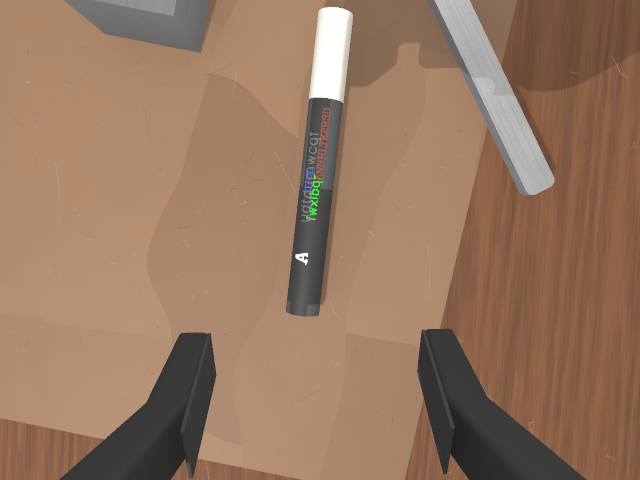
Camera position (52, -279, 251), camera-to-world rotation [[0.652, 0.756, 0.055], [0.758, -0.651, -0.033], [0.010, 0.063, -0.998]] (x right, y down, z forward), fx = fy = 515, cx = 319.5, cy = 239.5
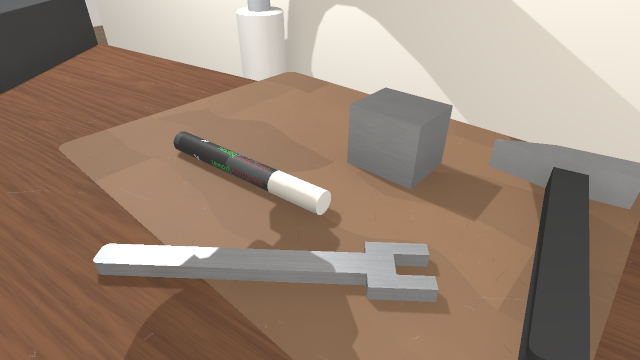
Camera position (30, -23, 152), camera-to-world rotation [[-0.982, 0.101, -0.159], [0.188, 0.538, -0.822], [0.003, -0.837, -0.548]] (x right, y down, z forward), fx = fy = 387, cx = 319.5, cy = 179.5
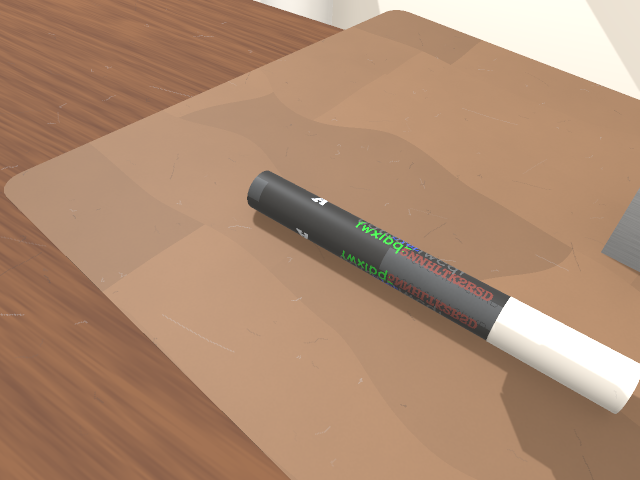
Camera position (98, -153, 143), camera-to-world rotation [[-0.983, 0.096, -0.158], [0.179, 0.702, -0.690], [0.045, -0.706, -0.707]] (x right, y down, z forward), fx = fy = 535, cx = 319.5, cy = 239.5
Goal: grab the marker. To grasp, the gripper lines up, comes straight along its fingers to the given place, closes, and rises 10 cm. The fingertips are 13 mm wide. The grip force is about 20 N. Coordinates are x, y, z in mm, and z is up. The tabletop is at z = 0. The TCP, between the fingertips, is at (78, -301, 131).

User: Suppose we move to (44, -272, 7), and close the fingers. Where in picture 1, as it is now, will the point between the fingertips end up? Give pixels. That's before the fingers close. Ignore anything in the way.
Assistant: (314, 185)

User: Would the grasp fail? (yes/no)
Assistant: no

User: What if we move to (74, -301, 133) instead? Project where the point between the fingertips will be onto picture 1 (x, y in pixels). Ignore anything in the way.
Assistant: (305, 342)

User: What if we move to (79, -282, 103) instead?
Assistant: (366, 284)
